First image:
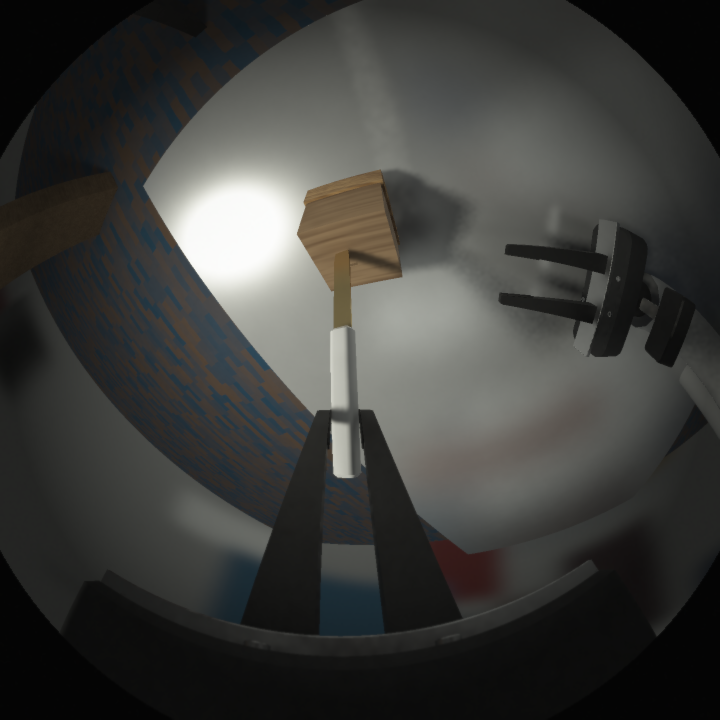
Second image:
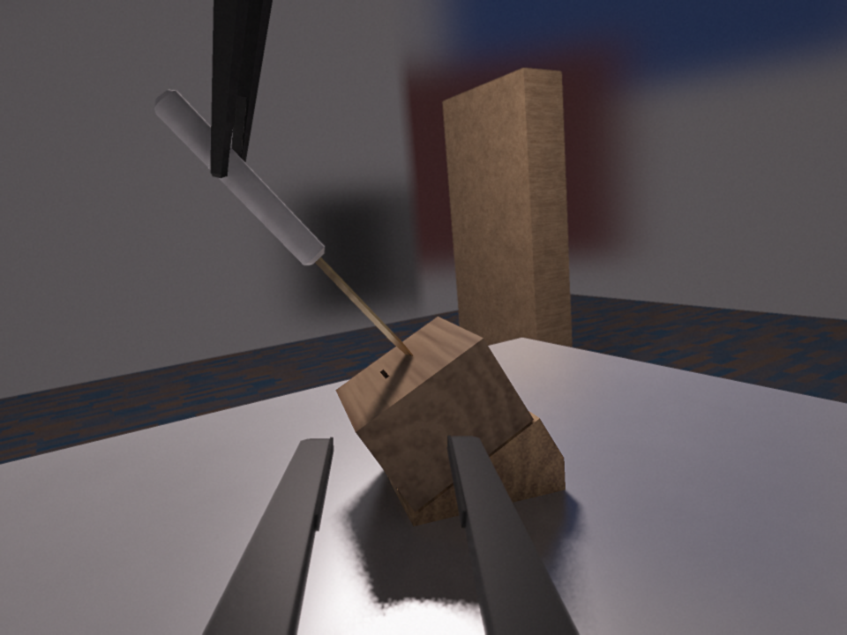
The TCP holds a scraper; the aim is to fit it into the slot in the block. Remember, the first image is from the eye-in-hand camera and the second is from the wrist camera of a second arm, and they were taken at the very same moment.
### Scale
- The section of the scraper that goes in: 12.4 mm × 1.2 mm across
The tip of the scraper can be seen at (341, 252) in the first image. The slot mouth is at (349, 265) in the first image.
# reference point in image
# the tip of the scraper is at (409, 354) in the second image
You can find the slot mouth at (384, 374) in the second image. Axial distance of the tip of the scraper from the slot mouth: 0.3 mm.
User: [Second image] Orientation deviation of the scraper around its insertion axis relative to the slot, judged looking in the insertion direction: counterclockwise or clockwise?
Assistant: counterclockwise
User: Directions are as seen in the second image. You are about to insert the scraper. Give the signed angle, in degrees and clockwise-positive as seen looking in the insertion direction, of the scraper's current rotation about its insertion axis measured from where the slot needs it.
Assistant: -9°
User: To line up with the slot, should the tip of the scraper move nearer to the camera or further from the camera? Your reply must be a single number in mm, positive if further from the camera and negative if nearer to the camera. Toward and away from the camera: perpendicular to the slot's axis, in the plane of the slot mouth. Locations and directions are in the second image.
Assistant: -1.8
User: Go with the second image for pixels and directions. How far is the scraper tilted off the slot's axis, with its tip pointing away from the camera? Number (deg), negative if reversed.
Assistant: 1
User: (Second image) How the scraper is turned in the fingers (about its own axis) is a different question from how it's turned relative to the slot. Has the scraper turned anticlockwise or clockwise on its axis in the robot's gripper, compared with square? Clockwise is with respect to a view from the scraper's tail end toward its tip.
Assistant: Anticlockwise
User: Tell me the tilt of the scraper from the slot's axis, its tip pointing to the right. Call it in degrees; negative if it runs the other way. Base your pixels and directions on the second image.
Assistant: 9
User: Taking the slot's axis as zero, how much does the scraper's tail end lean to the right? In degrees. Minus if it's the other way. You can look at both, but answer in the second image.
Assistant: -9
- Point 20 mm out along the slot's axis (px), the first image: (348, 283)
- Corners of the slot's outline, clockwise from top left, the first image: (340, 266), (357, 262), (358, 264), (341, 268)
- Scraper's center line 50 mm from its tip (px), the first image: (342, 310)
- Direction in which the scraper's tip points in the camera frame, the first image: [-0.04, -0.95, 0.32]
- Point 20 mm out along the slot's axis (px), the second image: (361, 340)
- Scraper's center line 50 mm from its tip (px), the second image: (336, 279)
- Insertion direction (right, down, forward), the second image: [0.52, 0.80, 0.28]
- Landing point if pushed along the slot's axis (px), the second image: (409, 355)
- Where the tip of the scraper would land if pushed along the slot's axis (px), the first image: (341, 251)
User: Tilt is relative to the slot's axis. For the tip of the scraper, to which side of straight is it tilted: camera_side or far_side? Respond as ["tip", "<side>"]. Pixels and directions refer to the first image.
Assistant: ["tip", "camera_side"]
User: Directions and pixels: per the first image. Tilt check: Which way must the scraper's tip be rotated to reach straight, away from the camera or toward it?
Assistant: The tip must be rotated 9° away from the camera.
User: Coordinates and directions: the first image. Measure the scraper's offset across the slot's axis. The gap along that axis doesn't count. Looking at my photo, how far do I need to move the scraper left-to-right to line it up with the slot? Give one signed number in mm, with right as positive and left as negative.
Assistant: +6.3 mm
